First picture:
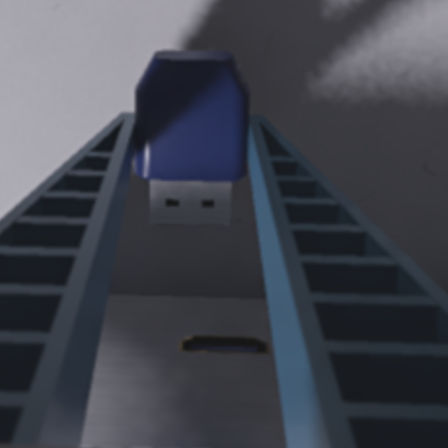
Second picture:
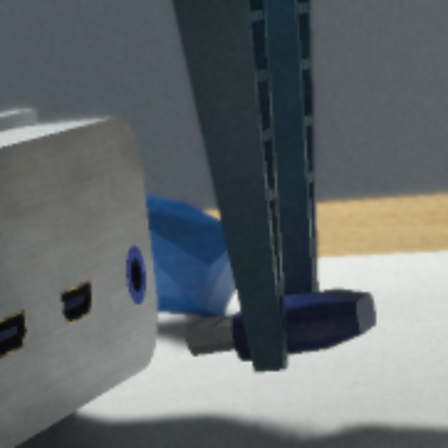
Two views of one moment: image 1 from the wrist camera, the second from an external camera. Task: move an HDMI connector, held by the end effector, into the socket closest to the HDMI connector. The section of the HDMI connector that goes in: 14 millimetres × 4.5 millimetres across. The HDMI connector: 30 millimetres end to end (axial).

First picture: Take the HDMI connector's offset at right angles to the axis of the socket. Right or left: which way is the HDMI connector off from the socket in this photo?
It's off to the left.

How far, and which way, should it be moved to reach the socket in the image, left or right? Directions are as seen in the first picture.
7 mm right

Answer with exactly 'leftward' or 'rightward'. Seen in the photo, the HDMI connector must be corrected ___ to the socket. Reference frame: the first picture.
rightward

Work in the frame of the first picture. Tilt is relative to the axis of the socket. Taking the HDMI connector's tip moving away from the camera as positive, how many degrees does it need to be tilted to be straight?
-3°

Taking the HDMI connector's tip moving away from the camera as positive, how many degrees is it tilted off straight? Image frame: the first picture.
3°

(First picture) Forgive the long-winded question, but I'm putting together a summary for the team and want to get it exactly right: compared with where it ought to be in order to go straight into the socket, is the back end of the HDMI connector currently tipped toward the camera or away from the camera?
Toward

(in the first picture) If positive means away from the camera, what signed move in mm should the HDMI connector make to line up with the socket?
-9 mm

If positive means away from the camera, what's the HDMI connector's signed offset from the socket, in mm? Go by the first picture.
+9 mm
